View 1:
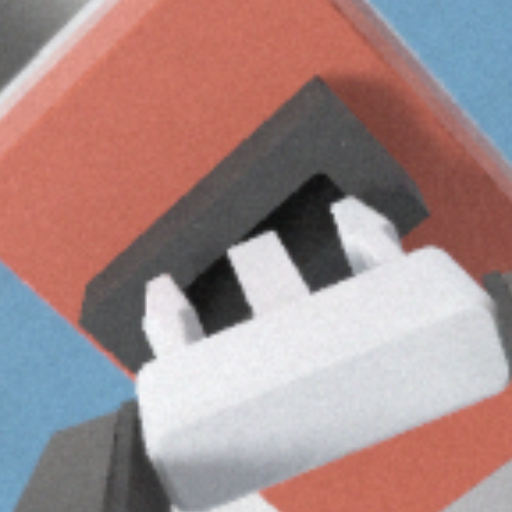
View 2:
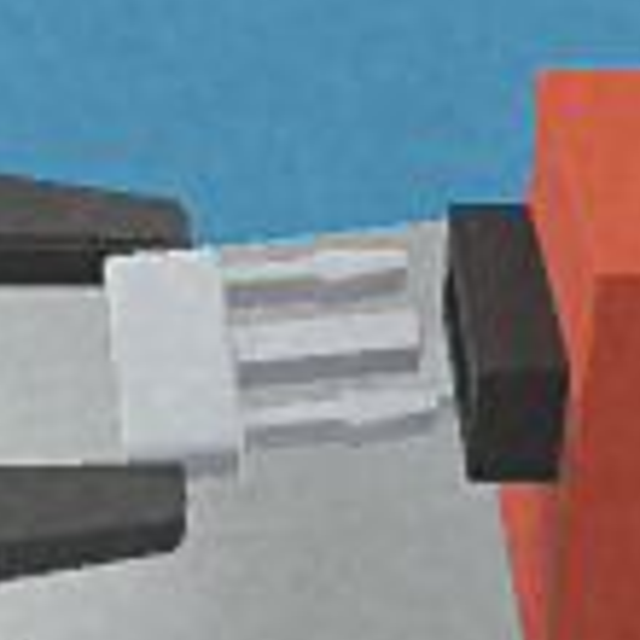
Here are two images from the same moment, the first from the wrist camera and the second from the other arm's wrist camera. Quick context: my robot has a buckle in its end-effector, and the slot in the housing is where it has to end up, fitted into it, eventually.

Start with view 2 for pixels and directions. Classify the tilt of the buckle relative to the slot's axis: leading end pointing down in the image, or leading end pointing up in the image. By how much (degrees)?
Up, 5°

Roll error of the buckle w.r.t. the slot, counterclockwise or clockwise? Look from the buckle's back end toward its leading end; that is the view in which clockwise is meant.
Clockwise

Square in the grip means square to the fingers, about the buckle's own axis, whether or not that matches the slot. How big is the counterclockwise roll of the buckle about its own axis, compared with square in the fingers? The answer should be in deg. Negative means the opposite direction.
0

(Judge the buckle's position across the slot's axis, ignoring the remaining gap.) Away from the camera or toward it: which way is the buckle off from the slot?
toward

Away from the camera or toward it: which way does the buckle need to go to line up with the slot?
away

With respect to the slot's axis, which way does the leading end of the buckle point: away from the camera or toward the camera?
Away

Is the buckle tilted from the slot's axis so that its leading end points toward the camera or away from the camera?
Away
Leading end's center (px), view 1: [260, 266]
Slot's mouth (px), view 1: [250, 270]
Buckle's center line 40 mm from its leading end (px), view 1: [321, 386]
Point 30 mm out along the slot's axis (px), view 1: [261, 373]
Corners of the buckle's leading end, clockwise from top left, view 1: [145, 282], [354, 195], [374, 251], [169, 336]
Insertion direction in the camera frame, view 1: [0.00, -0.45, 0.89]
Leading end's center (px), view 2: [417, 340]
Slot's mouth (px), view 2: [457, 338]
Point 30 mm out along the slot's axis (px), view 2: [264, 340]
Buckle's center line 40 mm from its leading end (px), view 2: [155, 365]
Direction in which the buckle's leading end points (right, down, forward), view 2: [0.98, -0.10, 0.17]
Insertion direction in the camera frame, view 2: [1.00, -0.01, 0.07]
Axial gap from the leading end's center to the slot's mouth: 7 mm
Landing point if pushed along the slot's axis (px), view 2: [460, 340]
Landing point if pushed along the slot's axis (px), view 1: [258, 247]

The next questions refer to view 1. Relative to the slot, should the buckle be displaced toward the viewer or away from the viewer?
Away from the viewer

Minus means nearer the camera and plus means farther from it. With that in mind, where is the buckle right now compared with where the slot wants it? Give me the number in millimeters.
-3 mm
